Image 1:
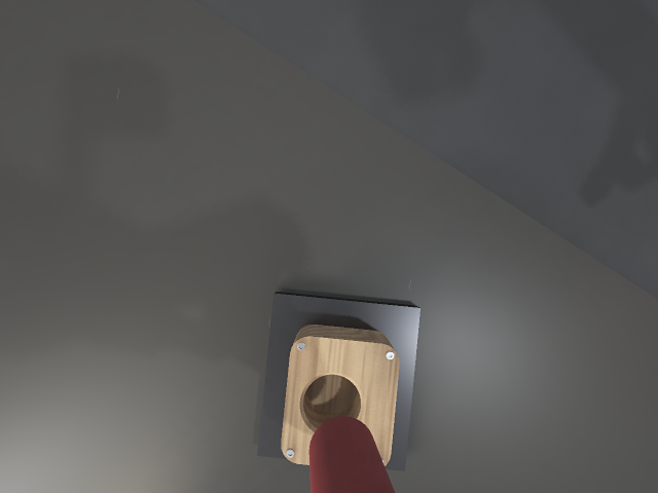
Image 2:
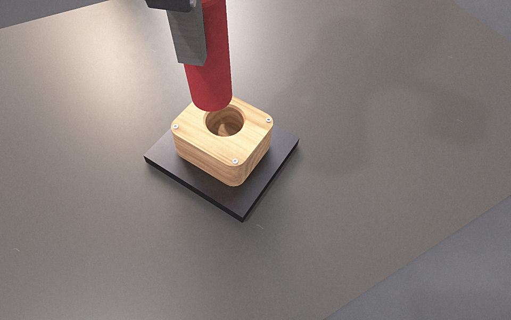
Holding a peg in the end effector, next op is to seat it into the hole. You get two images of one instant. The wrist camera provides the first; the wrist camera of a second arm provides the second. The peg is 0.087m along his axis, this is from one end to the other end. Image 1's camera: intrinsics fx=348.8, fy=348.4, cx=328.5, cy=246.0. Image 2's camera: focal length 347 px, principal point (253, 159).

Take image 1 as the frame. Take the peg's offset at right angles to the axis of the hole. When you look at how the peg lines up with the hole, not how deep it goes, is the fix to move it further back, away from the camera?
No
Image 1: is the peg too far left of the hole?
no
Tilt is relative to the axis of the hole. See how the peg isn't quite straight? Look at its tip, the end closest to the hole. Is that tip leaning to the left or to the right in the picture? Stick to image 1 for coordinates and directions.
Left
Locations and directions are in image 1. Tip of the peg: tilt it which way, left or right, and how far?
5° to the right
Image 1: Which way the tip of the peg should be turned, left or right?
It should be turned to the right.
